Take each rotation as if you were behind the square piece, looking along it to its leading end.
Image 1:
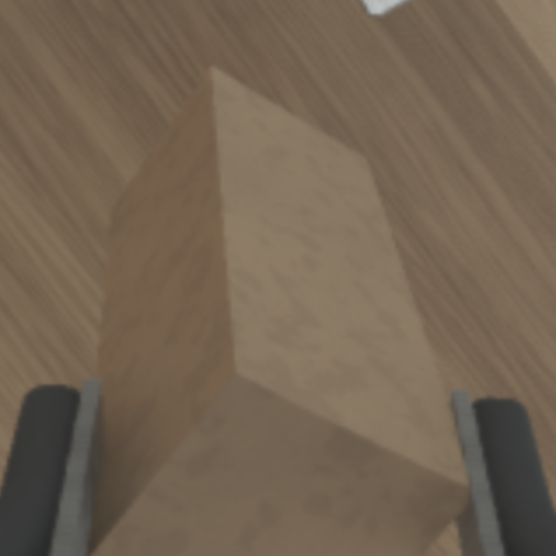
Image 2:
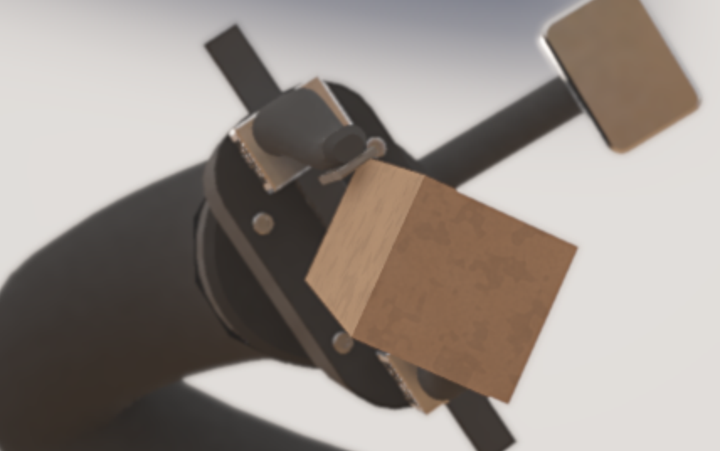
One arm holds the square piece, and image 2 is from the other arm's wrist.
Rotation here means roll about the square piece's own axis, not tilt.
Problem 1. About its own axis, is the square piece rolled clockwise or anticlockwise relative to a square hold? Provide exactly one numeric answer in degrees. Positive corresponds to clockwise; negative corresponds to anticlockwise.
32

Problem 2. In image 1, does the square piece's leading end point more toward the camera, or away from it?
away
